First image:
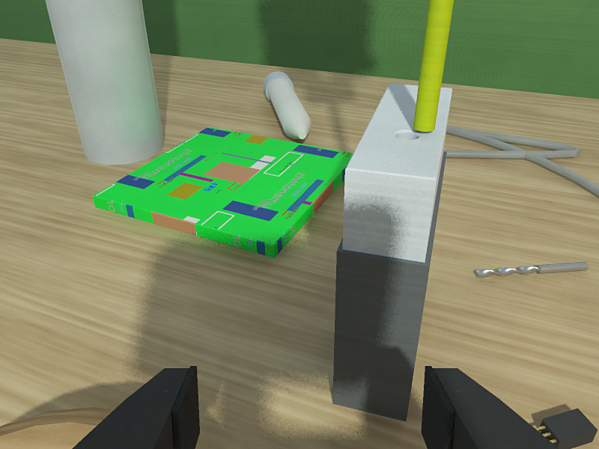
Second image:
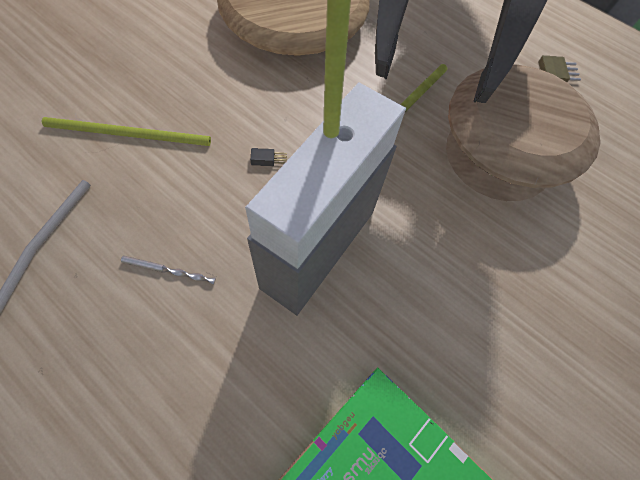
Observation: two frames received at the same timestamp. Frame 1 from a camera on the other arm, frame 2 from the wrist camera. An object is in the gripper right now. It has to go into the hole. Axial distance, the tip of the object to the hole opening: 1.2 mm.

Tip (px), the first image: [423, 128]
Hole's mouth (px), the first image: [407, 134]
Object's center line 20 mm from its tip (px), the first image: [433, 57]
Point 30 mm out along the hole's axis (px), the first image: [418, 26]
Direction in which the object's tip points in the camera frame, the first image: [-0.01, 0.87, 0.49]
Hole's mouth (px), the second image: [344, 133]
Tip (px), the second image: [331, 131]
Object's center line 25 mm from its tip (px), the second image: [333, 84]
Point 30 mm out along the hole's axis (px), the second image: [355, 73]
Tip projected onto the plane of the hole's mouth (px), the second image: [330, 133]
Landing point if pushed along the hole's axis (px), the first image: [423, 131]
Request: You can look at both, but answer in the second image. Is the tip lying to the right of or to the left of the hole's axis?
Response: Left
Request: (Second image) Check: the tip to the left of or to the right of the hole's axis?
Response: Left
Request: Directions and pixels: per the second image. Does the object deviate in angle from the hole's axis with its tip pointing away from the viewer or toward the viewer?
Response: Away
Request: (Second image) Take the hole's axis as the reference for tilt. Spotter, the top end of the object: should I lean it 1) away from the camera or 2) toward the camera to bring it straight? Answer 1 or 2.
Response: 1
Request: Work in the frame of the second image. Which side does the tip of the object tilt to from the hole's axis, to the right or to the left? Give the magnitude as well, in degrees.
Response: 2.2° right
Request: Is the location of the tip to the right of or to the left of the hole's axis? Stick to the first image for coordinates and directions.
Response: Right
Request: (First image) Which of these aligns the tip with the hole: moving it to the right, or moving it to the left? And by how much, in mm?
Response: 5 mm left
